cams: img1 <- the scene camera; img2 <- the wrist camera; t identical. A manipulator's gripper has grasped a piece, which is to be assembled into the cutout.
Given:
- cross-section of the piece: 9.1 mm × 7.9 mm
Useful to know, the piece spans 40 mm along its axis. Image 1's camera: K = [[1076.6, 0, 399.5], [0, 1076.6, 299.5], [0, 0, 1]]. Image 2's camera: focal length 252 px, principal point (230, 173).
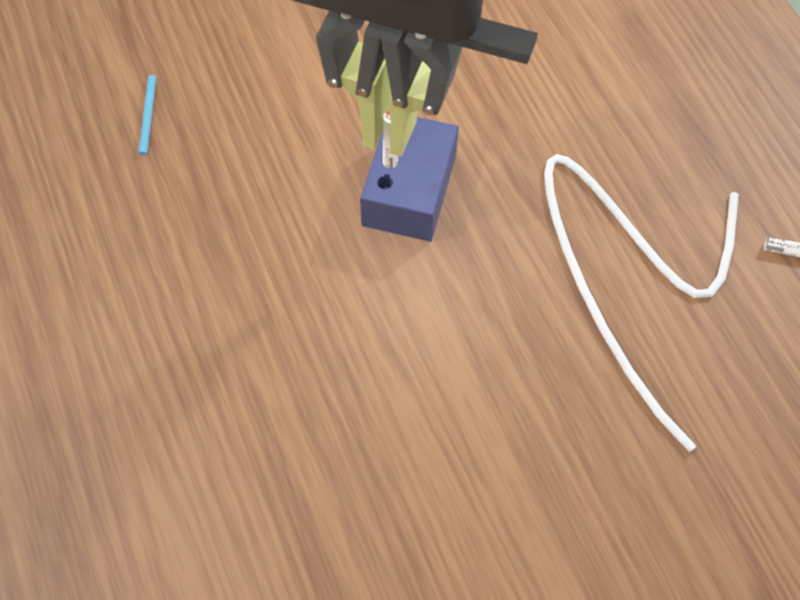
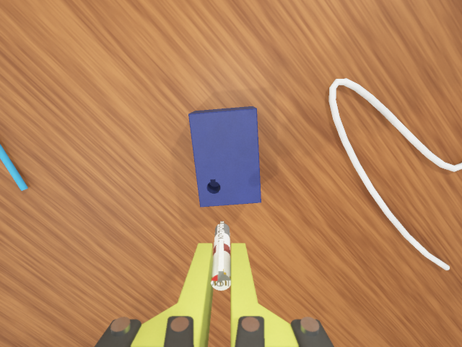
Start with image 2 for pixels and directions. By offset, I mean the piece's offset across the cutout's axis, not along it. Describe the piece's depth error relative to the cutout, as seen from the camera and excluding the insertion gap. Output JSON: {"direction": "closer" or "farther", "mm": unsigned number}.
{"direction": "farther", "mm": 9}
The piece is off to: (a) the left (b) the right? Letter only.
b
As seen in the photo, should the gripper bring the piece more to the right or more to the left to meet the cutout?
It should bring it more to the left.
